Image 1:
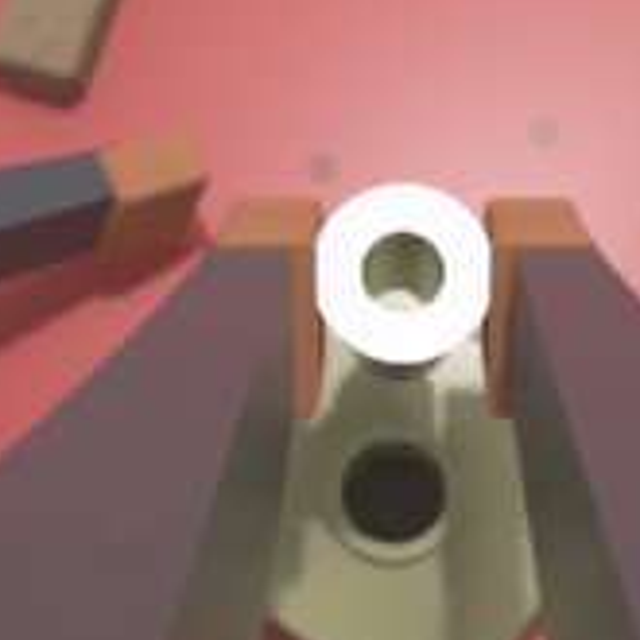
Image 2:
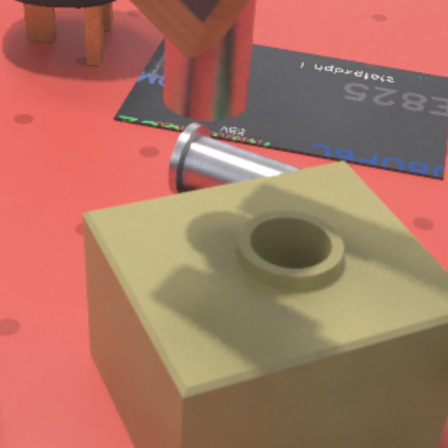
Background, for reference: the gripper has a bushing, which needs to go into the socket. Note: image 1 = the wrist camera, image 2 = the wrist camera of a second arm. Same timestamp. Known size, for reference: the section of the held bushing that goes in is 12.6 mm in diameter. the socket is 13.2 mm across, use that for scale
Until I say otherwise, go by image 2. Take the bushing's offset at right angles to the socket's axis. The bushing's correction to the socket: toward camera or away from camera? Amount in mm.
Toward camera, 8.1 mm.
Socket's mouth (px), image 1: (393,492)
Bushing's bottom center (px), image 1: (399,327)
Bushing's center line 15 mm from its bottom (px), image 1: (401,301)
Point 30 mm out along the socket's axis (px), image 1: (392,471)
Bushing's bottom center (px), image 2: (205,99)
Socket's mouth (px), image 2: (290,242)
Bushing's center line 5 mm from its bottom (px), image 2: (207,68)
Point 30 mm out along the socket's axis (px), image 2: (315,68)
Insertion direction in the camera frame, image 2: [-0.08, 0.71, 0.70]
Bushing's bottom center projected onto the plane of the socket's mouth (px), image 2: (199,203)
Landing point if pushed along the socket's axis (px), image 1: (399,354)
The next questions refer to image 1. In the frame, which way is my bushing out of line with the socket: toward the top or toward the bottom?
top
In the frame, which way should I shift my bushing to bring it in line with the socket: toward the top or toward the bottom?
bottom
